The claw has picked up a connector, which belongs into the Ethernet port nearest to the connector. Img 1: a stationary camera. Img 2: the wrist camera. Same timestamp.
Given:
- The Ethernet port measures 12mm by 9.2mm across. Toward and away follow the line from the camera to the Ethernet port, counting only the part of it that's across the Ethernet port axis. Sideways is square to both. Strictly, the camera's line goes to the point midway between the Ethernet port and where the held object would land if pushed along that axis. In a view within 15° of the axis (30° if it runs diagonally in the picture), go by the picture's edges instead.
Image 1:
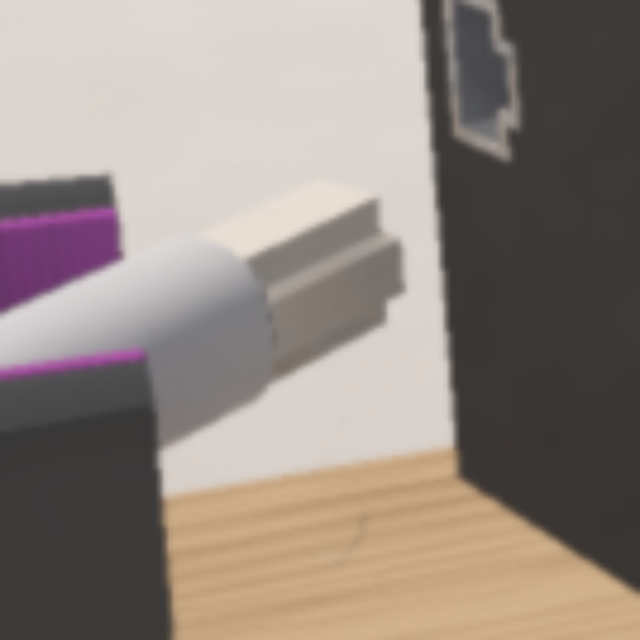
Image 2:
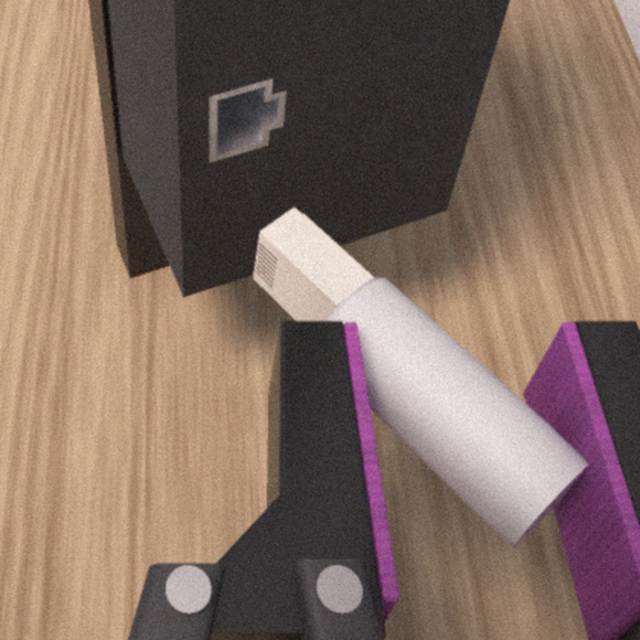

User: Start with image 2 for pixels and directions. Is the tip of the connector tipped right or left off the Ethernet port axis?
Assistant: Left
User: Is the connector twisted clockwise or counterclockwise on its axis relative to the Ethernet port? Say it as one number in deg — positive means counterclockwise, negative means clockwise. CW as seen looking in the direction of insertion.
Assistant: -2
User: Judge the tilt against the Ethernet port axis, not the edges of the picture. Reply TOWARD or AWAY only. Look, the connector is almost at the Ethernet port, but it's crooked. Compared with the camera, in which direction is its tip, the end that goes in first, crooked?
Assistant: TOWARD
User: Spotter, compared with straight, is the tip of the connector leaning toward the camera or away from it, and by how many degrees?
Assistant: Toward the camera, 8°
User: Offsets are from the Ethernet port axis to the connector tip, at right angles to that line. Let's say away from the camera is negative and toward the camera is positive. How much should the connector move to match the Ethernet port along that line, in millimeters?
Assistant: +12.5 mm
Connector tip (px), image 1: (354, 250)
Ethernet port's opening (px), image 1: (475, 70)
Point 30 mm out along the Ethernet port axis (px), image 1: (125, 153)
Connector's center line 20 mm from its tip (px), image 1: (167, 342)
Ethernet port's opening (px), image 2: (240, 121)
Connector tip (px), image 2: (272, 242)
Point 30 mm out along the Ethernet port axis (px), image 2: (335, 297)
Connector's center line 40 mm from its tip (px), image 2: (499, 456)
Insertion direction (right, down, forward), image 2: [-0.33, -0.70, 0.63]
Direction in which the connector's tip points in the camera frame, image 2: [-0.63, -0.58, 0.52]
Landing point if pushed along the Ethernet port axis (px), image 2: (239, 178)
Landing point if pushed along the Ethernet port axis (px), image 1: (487, 213)
